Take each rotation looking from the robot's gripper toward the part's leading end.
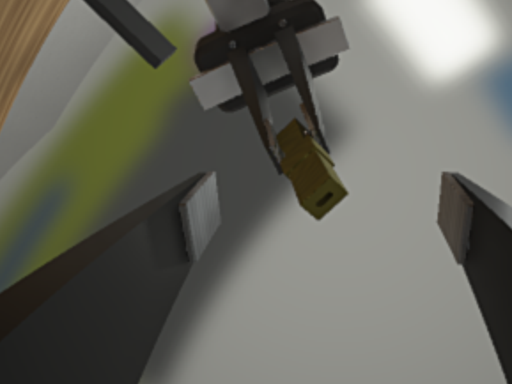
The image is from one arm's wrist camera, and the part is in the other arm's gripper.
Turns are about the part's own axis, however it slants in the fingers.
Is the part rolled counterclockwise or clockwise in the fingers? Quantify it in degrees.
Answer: 21° clockwise
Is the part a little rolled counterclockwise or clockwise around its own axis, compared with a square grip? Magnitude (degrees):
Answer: 21° clockwise
